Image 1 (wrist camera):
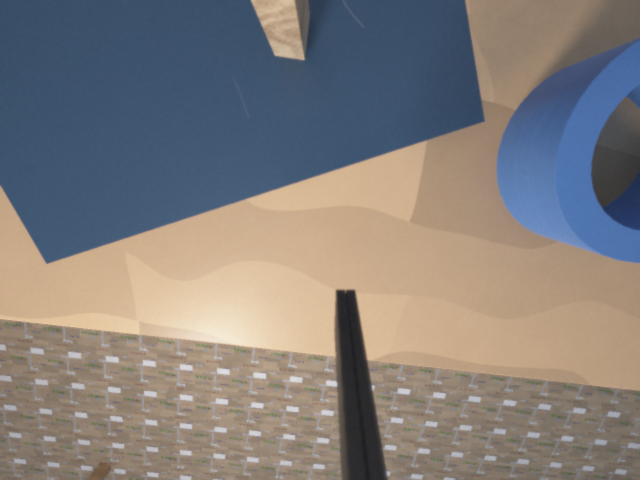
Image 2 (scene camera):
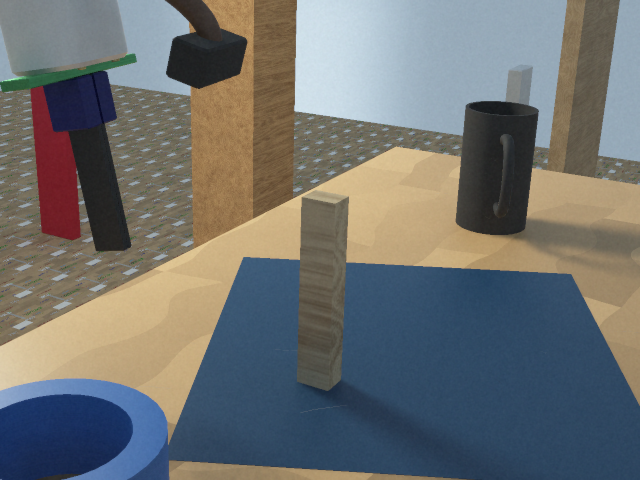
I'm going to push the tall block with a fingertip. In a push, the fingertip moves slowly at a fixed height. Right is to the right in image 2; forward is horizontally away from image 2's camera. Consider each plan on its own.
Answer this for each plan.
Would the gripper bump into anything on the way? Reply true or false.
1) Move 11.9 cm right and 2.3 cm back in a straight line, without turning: true
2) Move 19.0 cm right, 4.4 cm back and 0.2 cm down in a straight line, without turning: true
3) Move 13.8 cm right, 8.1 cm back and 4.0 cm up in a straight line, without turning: false
